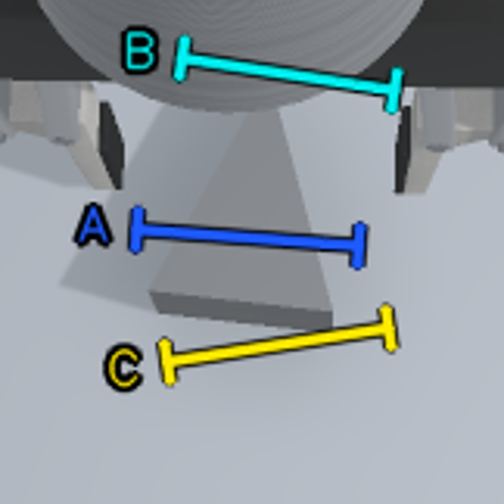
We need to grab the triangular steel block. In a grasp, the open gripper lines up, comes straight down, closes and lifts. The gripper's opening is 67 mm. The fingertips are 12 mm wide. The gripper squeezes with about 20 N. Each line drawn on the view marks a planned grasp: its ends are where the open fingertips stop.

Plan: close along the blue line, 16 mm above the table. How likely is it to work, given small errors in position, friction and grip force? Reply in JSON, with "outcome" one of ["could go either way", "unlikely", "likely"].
{"outcome": "likely"}
